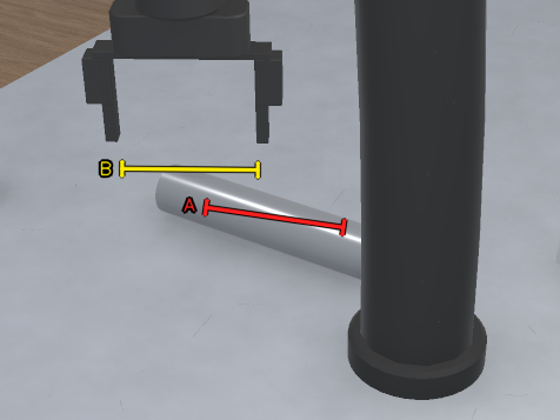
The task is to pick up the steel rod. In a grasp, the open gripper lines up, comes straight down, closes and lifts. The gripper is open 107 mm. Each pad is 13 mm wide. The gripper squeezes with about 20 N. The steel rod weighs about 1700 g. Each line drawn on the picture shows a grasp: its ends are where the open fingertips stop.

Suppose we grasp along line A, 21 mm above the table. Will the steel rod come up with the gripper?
No.
